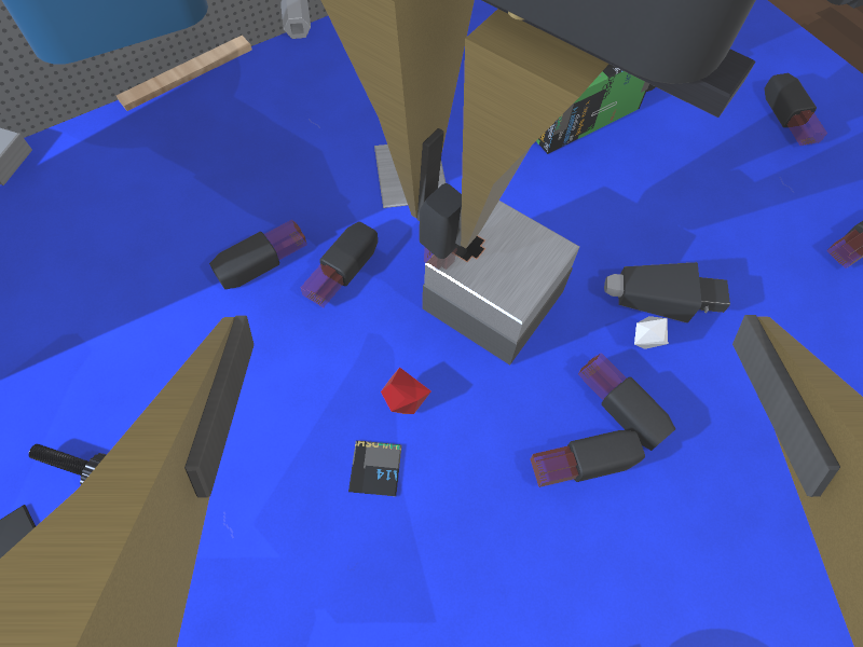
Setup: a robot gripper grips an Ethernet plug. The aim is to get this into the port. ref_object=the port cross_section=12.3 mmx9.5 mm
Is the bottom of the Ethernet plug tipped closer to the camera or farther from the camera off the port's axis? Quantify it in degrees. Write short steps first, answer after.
If it were straight, the Ethernet plug would be seen about 33° from end-on
It's seen about 27° from end-on
Its tail end leans 33 - 27 = 6° closer to the camera, so its bottom points farther from the camera
=> Farther, 6°
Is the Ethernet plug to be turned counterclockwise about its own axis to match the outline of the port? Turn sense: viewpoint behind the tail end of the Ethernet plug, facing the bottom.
Yes
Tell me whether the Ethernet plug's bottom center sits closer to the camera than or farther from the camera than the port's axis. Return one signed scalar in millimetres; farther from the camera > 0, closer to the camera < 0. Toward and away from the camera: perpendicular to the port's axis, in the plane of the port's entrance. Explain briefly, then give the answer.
Bottom at (440, 257), port at (468, 246)
Gap along the axis ≈ 0.7 mm
Pushed straight in, it lands at (439, 258)
Its miss has a component of 14.7 px closer to the camera
Scale that way ≈ 2.12 px/mm
Offset = 14.7 / 2.12 = 6.9 mm
=> -6.9
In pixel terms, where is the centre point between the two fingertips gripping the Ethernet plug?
(445, 226)
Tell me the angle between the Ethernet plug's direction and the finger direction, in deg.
9°
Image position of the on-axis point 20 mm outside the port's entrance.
(472, 216)
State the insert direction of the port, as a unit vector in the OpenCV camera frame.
[-0.02, 0.45, 0.89]
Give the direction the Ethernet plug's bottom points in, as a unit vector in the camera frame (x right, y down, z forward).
[-0.03, 0.36, 0.93]
